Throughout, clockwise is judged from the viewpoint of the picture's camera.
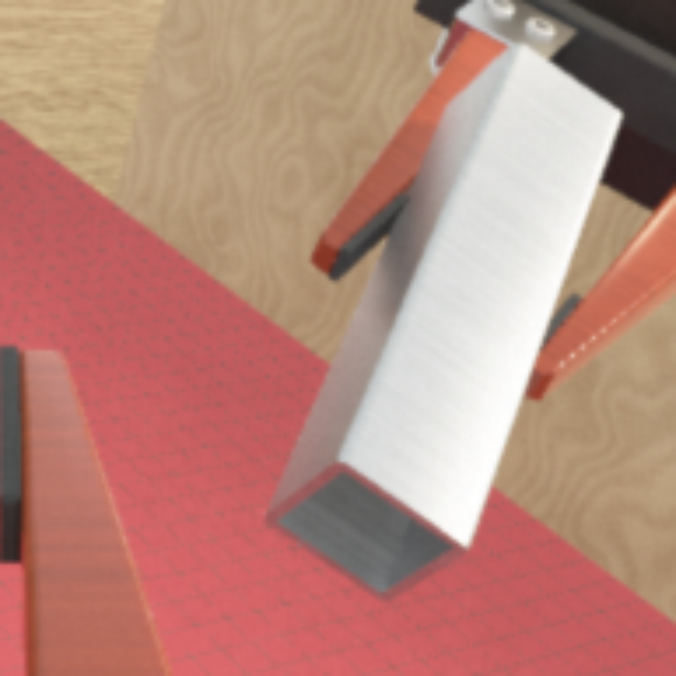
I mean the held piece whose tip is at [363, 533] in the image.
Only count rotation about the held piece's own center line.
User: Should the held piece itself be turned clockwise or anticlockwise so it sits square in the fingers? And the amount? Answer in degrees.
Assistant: Anticlockwise, 19°
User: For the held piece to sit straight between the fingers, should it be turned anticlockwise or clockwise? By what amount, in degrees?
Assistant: Anticlockwise, 19°
